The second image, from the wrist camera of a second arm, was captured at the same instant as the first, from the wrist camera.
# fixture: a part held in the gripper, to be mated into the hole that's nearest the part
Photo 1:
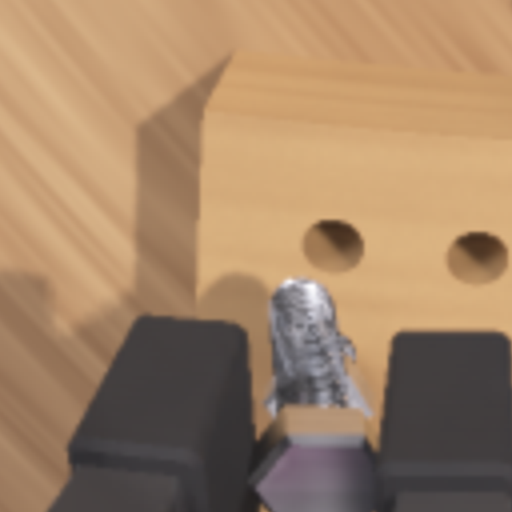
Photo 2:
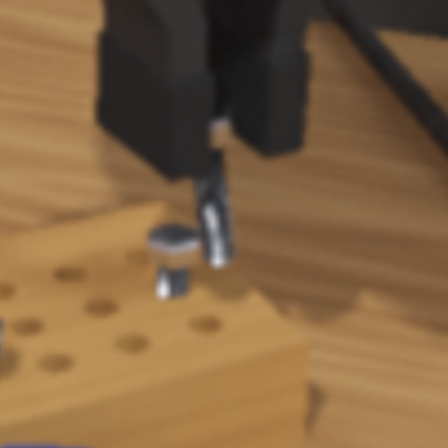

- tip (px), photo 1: [301, 304]
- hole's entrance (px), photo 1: [333, 246]
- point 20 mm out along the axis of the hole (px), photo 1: [312, 366]
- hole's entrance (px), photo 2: [205, 324]
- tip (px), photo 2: [218, 256]
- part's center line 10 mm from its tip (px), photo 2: [211, 198]
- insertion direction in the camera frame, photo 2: [0.00, 0.82, 0.57]
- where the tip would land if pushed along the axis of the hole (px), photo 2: [216, 323]
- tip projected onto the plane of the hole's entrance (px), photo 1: [315, 240]
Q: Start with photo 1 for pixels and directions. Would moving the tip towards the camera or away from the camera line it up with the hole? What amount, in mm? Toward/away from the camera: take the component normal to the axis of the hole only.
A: 0.3 mm away
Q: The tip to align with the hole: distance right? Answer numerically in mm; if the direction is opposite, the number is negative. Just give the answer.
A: 1.6
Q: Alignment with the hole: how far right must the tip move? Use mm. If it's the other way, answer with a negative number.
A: 1.6
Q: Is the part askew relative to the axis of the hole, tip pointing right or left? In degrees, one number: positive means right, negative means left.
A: -8.2
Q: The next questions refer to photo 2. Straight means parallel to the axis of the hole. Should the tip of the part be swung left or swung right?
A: It should be swung left.
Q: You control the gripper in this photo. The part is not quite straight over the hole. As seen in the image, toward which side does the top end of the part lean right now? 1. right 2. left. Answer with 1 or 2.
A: 2
